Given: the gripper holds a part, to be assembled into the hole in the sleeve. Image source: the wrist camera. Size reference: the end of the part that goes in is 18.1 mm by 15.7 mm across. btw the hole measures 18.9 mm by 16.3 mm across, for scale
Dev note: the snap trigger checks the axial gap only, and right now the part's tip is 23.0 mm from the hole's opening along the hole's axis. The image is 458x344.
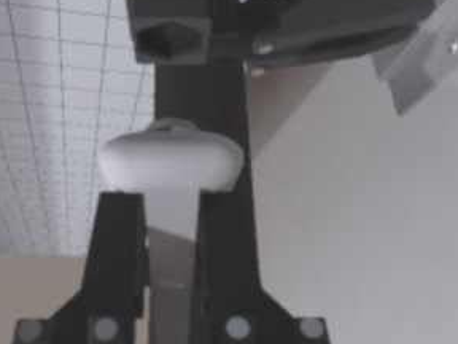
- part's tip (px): (171,125)
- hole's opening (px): (170,42)
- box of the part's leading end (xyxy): [151, 117, 190, 132]
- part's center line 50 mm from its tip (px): (171,315)
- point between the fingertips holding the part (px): (171,205)
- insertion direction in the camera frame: [-0.01, -0.98, 0.21]
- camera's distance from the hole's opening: 14.7 cm
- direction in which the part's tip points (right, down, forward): [-0.01, -0.98, 0.20]
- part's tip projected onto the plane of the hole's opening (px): (171,47)
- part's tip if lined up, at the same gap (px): (170,122)
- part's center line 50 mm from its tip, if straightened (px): (171,315)
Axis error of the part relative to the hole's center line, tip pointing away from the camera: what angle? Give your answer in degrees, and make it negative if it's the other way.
-1
